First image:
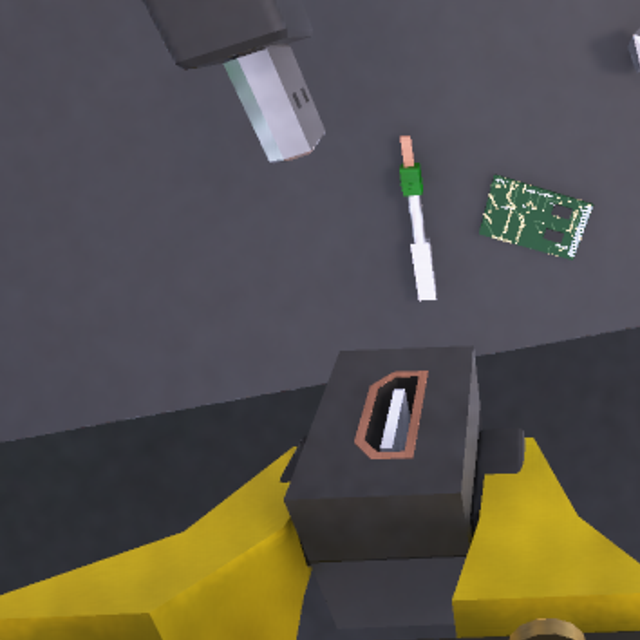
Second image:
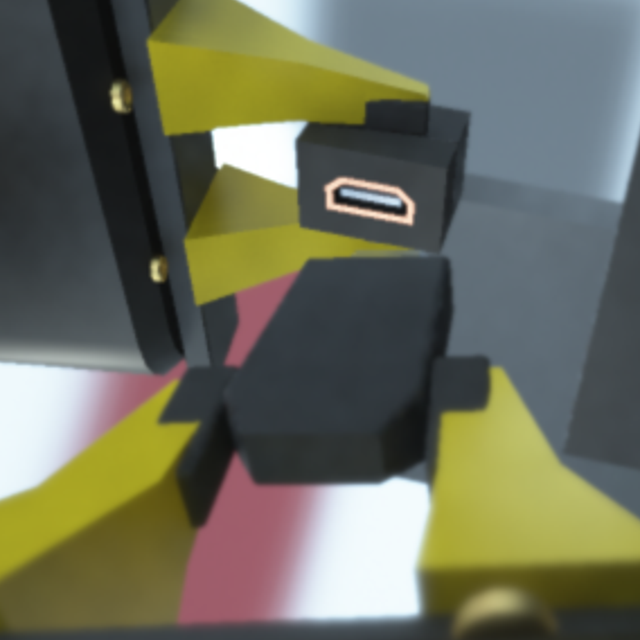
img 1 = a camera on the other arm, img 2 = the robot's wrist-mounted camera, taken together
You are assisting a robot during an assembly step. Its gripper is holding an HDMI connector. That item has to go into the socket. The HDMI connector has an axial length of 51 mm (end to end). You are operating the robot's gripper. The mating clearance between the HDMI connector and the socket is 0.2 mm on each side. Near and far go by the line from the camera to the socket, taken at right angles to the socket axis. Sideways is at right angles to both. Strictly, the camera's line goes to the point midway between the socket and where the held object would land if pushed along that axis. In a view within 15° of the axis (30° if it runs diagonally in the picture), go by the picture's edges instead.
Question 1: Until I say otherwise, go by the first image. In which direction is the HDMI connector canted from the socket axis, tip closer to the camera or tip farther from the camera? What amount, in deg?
9 deg closer
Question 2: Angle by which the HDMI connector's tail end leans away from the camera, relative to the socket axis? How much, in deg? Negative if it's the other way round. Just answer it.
9
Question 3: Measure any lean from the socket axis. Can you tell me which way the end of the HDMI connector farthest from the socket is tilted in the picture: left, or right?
Left
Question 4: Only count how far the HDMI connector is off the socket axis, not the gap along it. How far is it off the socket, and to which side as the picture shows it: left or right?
3.0 mm to the left
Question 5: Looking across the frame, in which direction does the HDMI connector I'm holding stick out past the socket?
To the left.
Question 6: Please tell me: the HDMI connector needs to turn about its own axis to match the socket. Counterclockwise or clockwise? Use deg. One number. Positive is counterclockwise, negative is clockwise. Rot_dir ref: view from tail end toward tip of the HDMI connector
-10
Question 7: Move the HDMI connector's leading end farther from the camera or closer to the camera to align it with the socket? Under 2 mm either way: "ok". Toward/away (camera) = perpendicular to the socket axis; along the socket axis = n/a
Closer
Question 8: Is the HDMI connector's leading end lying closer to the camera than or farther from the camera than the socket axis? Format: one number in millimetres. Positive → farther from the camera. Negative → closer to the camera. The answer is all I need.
12.0
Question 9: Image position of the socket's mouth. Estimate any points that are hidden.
(391, 411)
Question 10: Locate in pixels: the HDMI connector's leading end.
(299, 149)
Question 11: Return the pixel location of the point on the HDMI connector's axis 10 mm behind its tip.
(250, 39)
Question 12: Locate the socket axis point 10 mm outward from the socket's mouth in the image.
(375, 340)
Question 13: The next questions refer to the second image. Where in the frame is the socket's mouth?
(369, 199)
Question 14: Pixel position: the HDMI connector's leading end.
(390, 263)
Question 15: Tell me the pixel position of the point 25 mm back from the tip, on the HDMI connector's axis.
(361, 338)
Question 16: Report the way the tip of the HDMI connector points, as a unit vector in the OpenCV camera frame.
[0.04, -0.52, 0.86]
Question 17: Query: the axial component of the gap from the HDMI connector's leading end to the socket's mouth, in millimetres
26.8
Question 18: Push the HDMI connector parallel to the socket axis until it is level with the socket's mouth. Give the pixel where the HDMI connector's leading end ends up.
(427, 178)
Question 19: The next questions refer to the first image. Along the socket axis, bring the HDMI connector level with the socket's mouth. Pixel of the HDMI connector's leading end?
(354, 363)
